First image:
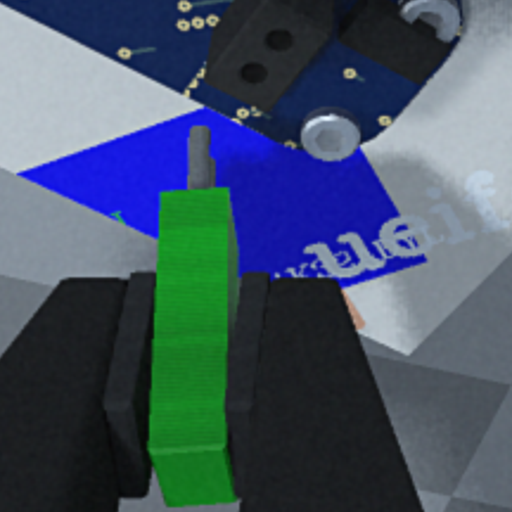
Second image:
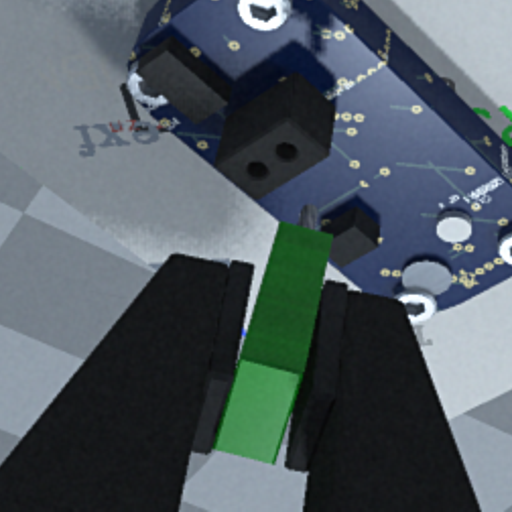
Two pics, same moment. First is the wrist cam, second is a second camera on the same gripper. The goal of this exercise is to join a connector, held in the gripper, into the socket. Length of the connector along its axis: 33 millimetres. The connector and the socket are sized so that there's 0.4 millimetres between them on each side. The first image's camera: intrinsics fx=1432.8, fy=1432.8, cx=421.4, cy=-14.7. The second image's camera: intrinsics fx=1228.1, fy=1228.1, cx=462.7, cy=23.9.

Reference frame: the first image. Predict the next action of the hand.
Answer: Tilt the connector's rear end 7° to the left and 13° nearer to the camera, pivoting on its tip. Turn it 35° clockwise, as seen from its rear end. Shift the connector 0.005 m to the right and 0.003 m nearer to the camera. Then guide it straight in.
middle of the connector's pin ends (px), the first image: (202, 146)
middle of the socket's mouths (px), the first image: (266, 58)
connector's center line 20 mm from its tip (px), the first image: (198, 333)
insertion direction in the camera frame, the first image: [-0.01, -0.56, 0.83]
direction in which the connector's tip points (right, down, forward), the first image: [-0.08, -0.74, 0.66]
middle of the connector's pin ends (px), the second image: (304, 229)
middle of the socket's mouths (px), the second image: (270, 161)
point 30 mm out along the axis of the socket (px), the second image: (230, 352)
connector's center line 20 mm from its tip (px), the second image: (278, 329)
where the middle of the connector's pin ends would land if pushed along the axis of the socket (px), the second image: (315, 161)
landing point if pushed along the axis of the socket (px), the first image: (215, 72)
